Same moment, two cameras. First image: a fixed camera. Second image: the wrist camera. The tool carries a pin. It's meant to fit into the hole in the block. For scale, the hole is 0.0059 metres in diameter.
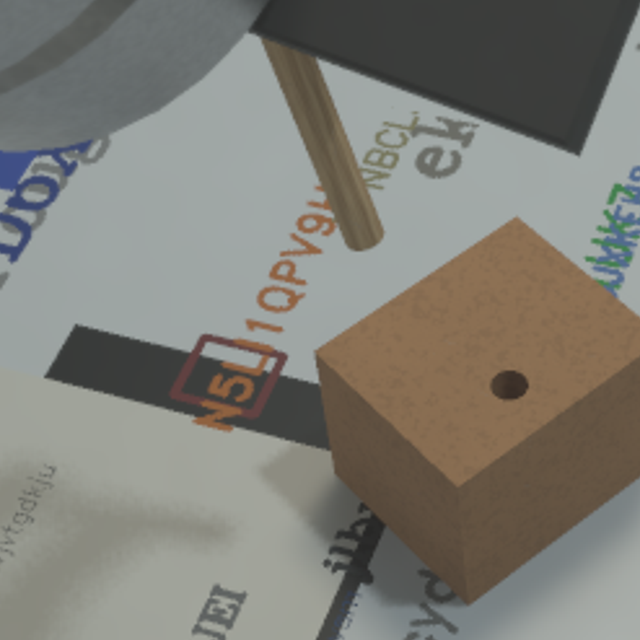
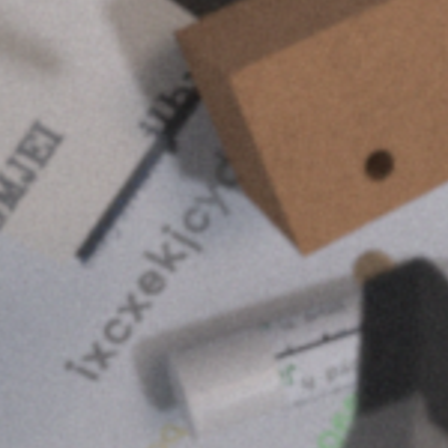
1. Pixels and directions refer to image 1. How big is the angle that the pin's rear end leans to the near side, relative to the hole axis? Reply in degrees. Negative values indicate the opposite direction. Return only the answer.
-7
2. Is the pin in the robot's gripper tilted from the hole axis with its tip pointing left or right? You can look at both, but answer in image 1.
right
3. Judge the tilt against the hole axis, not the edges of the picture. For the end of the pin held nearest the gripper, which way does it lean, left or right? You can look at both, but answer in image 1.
left
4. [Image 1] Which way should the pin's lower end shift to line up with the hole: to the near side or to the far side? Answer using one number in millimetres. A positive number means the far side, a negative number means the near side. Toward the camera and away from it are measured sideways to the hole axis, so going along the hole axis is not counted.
4.3
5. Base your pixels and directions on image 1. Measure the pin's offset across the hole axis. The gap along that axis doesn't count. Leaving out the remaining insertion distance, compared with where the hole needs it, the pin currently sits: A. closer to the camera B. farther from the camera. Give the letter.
A
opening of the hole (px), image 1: [509, 385]
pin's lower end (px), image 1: [364, 237]
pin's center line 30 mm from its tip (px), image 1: [295, 66]
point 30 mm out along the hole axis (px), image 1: [502, 256]
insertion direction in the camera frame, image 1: [0.07, 0.64, 0.76]
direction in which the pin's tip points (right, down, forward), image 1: [0.28, 0.70, 0.66]
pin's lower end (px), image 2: [372, 269]
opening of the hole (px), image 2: [379, 165]
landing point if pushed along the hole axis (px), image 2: [271, 173]
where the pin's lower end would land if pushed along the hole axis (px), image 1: [388, 418]
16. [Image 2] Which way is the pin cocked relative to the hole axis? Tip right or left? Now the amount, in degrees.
right, 9°
